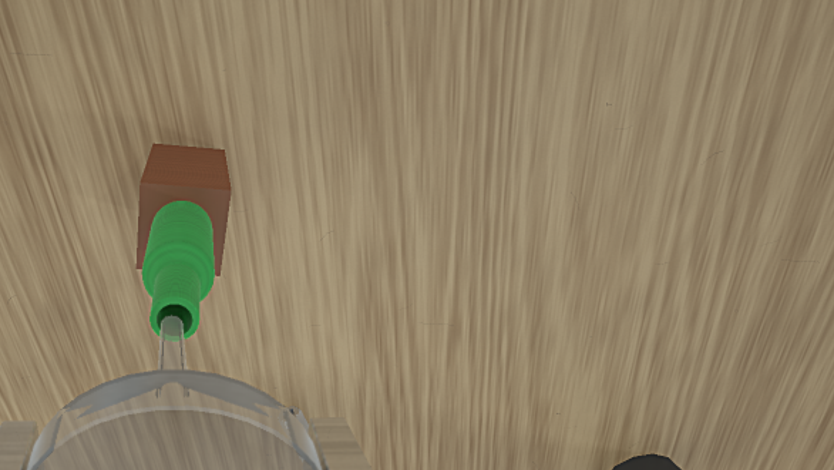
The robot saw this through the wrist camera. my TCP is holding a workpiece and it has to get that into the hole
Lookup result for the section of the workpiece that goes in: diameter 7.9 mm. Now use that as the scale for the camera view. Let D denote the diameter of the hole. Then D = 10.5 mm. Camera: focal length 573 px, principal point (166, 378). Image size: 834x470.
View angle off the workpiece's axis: 28°
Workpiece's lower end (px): (171, 325)

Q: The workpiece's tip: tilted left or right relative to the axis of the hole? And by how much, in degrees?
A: 3° left

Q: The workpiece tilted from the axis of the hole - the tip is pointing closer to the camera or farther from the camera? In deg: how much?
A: 0°

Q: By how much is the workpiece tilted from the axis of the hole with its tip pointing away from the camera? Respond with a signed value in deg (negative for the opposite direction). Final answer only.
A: 0
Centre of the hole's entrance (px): (174, 320)
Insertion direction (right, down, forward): [0.05, -0.55, 0.83]
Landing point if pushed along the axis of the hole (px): (172, 322)
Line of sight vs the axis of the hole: 28°

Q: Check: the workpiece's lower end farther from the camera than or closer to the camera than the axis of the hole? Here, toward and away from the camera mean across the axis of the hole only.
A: Farther
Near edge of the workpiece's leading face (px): (172, 315)
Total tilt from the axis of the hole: 3°
